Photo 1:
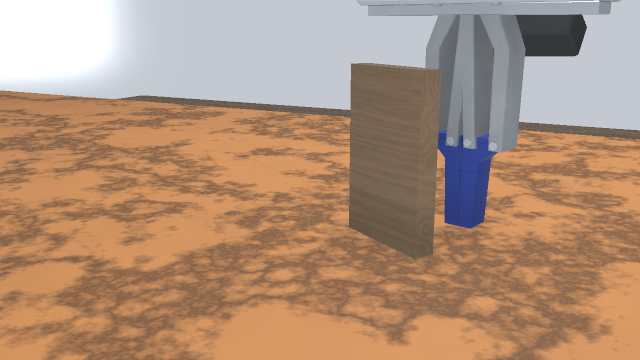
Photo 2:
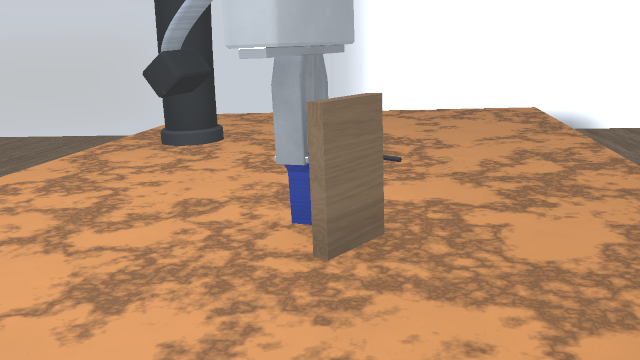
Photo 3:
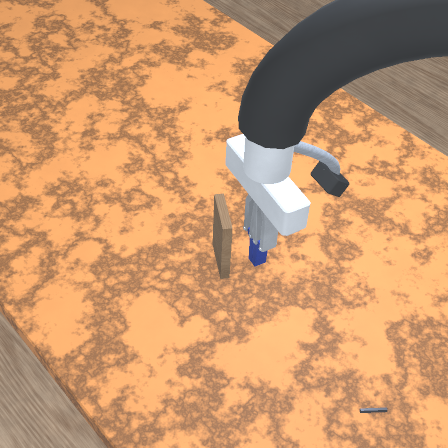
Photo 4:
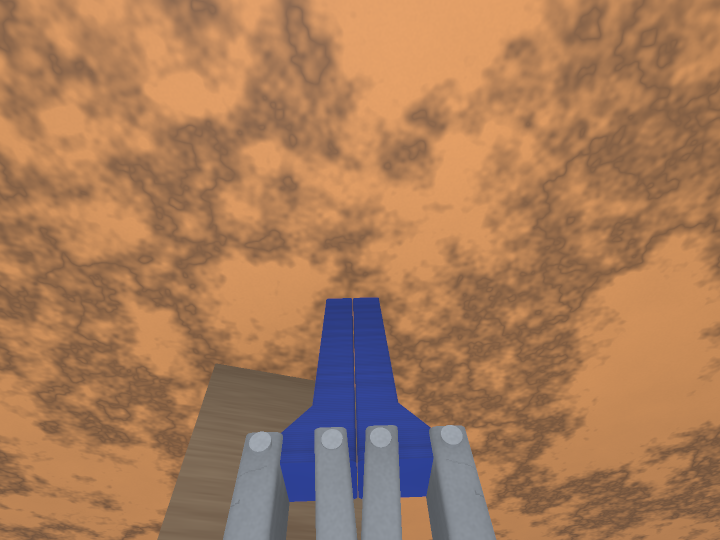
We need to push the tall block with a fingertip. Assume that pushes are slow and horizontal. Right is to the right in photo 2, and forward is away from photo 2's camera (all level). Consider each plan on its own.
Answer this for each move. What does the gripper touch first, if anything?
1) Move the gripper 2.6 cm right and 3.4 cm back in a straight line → The tall block
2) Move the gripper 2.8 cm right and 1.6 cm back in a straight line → The tall block
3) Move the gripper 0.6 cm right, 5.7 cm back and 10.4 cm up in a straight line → The tall block
